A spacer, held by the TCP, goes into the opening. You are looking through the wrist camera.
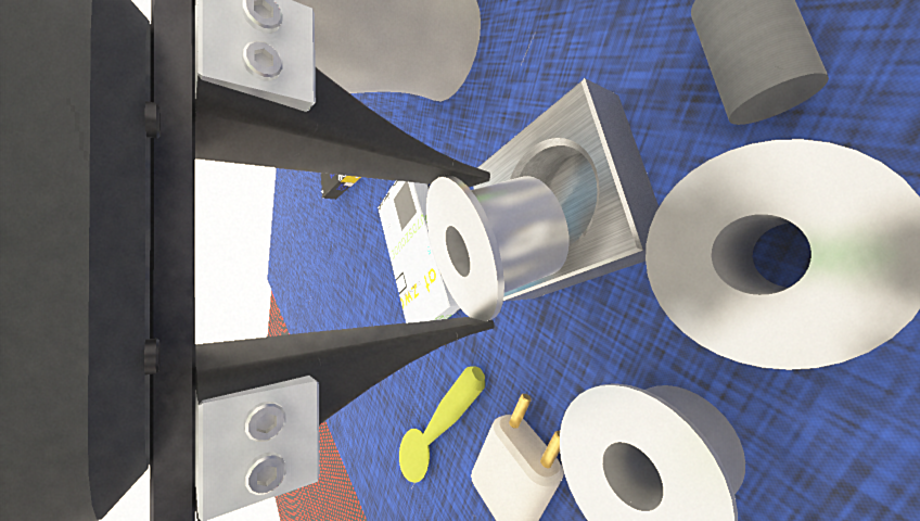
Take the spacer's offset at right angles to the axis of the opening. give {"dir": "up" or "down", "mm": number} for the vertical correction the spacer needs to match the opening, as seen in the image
{"dir": "up", "mm": 9.6}
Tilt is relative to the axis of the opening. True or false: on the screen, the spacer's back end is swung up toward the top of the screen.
False
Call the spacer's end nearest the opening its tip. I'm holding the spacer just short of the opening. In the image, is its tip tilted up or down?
Up
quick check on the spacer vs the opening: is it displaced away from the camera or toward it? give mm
toward the camera, 2.5 mm
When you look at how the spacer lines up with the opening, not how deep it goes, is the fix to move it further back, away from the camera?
Yes
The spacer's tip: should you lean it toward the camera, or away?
away
